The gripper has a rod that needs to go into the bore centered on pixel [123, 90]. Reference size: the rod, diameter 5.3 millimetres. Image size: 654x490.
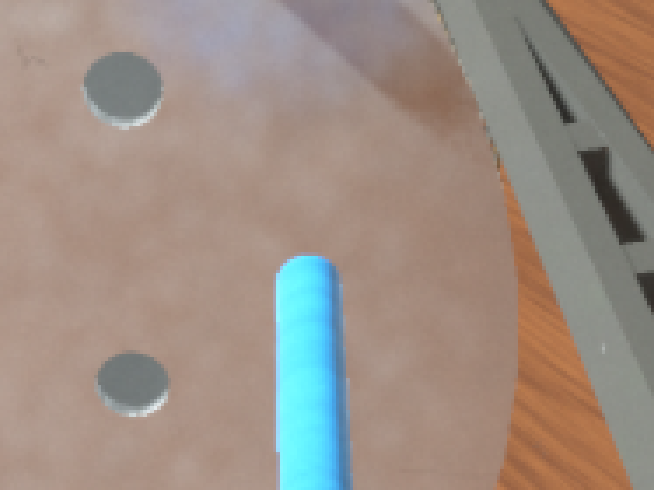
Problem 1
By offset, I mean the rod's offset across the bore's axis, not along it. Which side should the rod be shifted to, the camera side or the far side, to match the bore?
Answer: The camera side, 6.3 mm.
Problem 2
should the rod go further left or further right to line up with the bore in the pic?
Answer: further left
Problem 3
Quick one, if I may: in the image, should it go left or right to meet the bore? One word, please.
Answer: left
